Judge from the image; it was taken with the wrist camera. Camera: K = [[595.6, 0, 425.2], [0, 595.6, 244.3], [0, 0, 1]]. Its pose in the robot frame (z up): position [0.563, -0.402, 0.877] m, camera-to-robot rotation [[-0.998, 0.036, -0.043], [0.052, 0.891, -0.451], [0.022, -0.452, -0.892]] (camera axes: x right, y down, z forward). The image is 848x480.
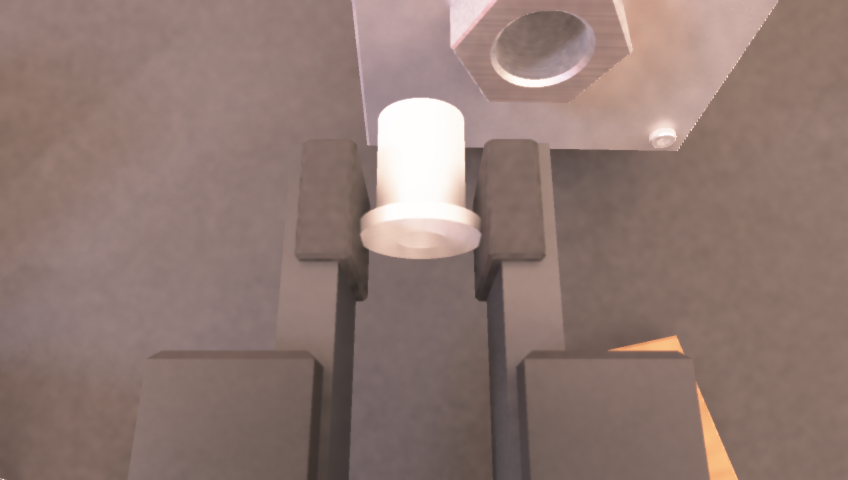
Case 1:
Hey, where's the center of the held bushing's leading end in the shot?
[421, 122]
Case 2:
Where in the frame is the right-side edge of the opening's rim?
[589, 47]
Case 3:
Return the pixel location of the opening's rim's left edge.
[495, 55]
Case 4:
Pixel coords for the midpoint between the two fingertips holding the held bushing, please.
[421, 176]
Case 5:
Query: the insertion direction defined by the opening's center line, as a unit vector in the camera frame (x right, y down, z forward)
[0.00, -0.89, 0.45]
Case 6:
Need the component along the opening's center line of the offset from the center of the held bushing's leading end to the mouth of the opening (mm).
11.2 mm
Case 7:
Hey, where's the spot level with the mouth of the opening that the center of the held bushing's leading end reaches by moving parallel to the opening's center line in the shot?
[421, 61]
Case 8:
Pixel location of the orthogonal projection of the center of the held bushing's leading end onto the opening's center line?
[549, 112]
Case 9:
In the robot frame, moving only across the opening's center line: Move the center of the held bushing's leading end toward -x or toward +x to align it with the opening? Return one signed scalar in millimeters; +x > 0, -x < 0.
-17.3
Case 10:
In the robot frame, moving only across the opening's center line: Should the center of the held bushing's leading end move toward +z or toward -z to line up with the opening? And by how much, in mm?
+z, 2.5 mm
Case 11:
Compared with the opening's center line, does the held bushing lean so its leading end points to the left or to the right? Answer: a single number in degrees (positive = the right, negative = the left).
1
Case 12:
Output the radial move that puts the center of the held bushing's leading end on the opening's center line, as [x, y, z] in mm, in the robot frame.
[-17.3, 1.0, 2.5]
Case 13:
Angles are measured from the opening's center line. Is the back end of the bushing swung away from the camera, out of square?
Yes
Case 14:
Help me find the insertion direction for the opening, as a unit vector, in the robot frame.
[-0.06, -1.00, 0.00]
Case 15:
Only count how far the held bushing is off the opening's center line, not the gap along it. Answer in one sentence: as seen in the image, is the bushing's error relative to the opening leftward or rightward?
Its error is leftward.
